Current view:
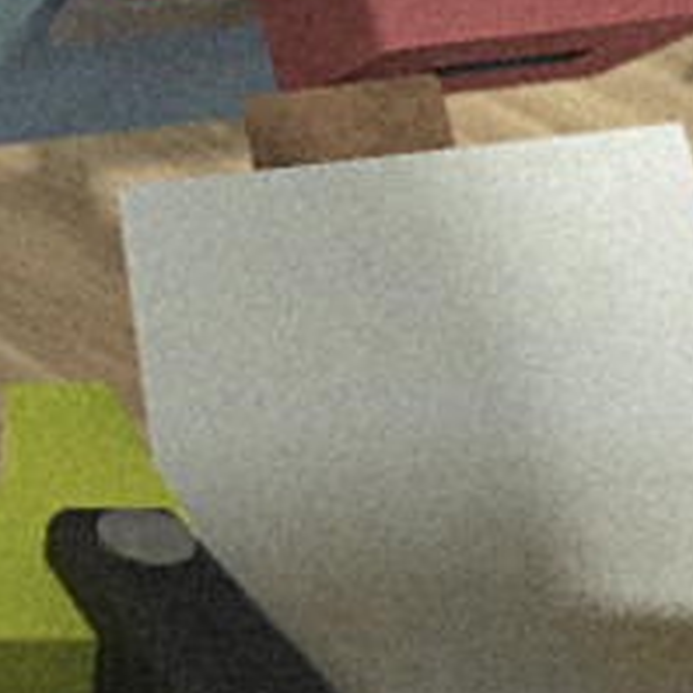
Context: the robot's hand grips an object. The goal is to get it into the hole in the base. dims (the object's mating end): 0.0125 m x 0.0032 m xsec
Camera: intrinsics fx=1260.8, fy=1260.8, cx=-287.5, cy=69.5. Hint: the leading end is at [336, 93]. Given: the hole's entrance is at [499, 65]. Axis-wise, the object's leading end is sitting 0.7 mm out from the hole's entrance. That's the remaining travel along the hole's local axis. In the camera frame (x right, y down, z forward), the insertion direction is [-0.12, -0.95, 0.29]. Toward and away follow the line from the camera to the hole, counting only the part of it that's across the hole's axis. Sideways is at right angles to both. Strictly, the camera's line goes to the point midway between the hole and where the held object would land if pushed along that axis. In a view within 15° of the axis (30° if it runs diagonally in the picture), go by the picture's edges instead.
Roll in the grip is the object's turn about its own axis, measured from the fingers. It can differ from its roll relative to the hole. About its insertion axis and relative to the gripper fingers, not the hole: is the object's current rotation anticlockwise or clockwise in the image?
anticlockwise
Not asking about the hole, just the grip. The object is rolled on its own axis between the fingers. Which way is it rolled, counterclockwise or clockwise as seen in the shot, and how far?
Counterclockwise, 22°
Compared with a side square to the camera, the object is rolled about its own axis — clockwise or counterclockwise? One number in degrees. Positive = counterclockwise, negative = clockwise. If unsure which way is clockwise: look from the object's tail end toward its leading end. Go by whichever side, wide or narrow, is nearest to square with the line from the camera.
-6
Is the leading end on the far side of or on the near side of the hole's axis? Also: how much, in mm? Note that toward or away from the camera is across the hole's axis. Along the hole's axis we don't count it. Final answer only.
Near side, 7.1 mm
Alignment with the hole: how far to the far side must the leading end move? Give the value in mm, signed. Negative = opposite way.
7.1
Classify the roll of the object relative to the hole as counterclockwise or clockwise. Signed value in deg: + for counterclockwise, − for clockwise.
22
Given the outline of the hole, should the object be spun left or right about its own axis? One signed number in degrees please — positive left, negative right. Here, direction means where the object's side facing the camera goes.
-22
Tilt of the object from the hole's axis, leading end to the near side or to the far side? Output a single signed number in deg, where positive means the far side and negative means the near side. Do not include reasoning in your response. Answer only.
9
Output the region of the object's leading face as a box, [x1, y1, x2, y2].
[247, 73, 432, 111]
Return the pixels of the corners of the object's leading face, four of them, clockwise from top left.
[247, 97], [432, 73], [427, 88], [247, 111]
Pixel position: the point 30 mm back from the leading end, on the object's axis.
[431, 539]
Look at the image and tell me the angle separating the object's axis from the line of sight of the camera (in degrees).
70 deg
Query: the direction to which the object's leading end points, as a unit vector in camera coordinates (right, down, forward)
[0.00, -0.92, 0.40]
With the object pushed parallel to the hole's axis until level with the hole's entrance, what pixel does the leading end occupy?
[333, 83]
